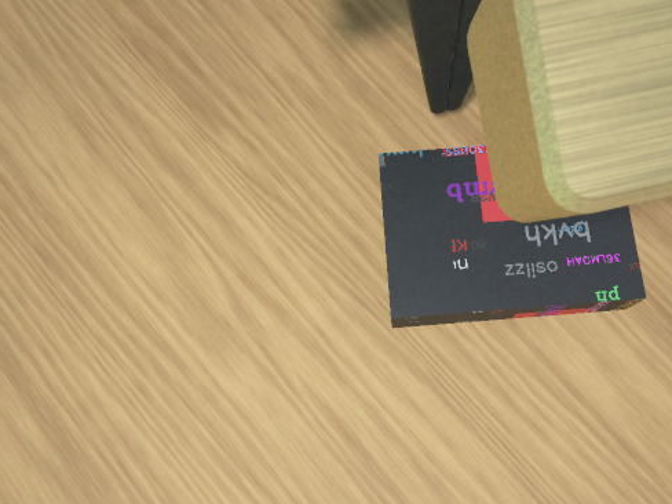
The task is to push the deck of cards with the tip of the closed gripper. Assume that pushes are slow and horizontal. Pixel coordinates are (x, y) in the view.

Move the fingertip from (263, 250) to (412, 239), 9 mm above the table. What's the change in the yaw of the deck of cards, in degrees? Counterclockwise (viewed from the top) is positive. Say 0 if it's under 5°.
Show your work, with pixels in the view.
In the view, it goes mostly right.
The center of mass is at (502, 232).
The push's line passes through the center of mass.
Pushing right, through the center of mass, slides it with almost no turn.
Answer: 0
